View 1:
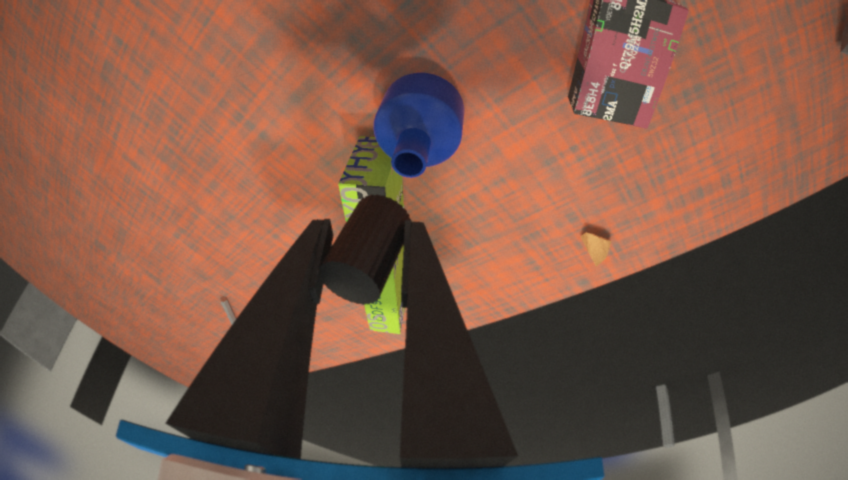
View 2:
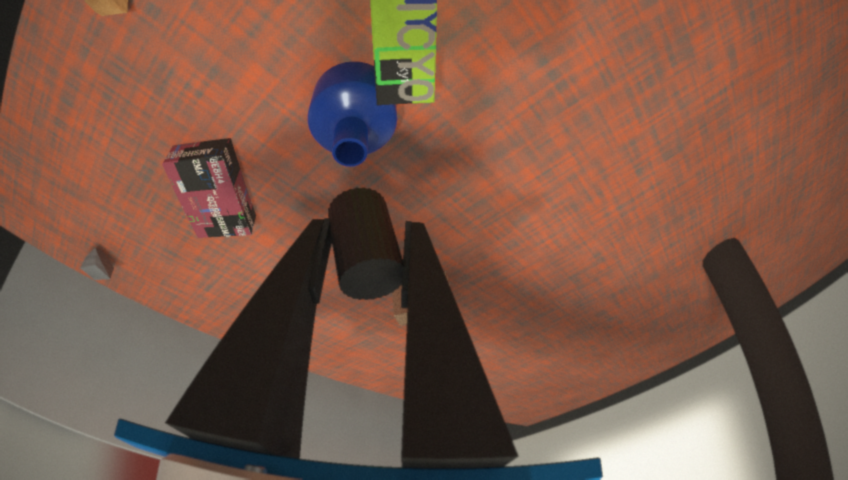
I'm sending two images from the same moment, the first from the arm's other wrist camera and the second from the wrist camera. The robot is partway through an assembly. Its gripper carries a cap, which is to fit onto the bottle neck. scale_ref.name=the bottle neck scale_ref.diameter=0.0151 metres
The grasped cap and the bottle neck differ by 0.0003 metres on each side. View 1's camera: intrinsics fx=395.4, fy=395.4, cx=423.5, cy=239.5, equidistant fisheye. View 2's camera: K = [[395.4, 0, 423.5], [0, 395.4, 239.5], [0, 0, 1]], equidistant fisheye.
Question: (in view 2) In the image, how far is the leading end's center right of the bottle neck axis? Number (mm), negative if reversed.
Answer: +4
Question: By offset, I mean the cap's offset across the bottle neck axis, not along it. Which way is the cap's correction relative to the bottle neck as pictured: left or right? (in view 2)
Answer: Left
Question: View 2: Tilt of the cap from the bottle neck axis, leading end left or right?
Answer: left
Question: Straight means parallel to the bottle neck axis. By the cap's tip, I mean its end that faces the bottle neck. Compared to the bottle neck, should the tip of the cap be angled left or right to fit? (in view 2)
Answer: Right.
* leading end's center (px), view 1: (383, 217)
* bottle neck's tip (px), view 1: (408, 164)
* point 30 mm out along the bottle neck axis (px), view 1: (395, 213)
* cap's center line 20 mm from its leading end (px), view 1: (362, 257)
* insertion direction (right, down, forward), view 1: [0.13, -0.74, 0.66]
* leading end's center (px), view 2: (357, 209)
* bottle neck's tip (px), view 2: (349, 153)
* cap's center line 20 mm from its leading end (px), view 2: (366, 252)
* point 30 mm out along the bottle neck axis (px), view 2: (346, 202)
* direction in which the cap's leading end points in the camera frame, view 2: [-0.26, -0.74, 0.62]
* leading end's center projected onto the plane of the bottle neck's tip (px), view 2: (358, 154)
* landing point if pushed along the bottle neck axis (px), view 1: (399, 161)
